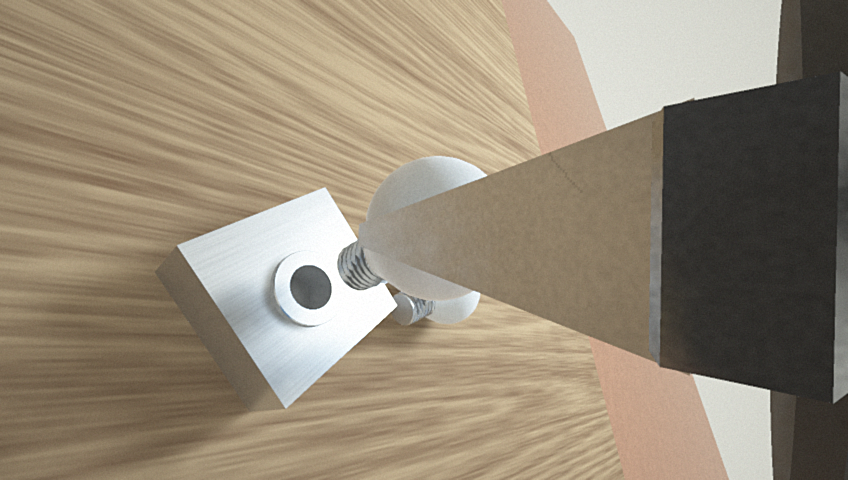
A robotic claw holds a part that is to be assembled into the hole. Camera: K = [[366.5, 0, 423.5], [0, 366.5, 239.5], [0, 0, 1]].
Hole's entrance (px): [311, 286]
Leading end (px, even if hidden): [357, 267]
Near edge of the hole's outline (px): [292, 296]
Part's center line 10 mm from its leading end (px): [374, 259]
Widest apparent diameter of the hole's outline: 47 px
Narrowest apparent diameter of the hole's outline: 41 px
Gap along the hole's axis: 23.6 mm
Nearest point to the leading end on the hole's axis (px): [347, 269]
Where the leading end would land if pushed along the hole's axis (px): [321, 285]
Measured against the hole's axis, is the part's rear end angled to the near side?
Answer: Yes
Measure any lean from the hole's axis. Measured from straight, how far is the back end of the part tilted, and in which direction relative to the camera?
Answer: 3°, toward the camera
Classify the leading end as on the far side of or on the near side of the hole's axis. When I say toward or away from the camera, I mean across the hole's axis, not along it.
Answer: Far side
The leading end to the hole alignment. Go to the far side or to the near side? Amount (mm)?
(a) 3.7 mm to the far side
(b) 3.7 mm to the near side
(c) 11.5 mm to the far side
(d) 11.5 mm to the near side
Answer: b
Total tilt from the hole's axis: 3°
